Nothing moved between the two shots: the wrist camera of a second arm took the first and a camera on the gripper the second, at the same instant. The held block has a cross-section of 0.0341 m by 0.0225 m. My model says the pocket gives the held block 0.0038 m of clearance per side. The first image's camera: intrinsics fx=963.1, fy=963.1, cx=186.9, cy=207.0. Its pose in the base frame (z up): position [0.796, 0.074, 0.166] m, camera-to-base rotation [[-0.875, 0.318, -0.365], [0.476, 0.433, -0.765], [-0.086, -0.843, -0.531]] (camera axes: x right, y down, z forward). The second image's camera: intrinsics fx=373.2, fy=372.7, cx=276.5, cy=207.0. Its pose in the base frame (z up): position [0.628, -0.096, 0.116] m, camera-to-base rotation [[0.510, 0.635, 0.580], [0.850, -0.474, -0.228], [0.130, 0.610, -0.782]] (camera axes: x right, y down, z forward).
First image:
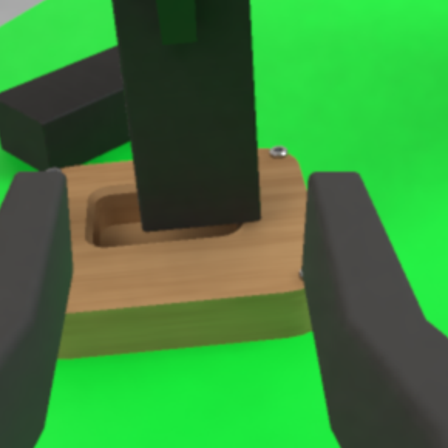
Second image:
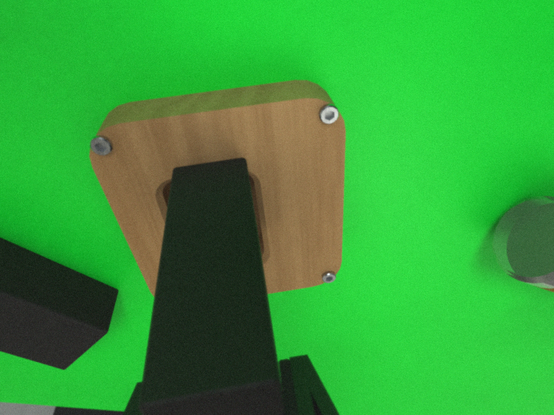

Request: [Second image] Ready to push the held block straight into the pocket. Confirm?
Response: No. Move the held block 11.2 mm away from the viewer. Then guide it straight in.
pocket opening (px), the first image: [163, 209]
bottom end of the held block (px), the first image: [199, 206]
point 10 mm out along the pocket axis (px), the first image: [159, 180]
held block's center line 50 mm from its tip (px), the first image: [185, 48]
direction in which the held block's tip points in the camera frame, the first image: [0.08, 0.84, 0.54]
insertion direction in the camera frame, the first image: [0.09, 0.84, 0.53]
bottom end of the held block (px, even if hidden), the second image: [219, 205]
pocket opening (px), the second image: [217, 228]
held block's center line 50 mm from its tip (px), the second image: [223, 338]
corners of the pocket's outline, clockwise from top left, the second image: [157, 186], [252, 172], [266, 262], [188, 274]
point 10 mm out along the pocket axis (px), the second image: [217, 247]
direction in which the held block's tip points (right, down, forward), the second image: [-0.14, -0.61, 0.78]
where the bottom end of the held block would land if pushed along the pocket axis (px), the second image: [219, 202]
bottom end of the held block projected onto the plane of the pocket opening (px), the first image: [200, 210]
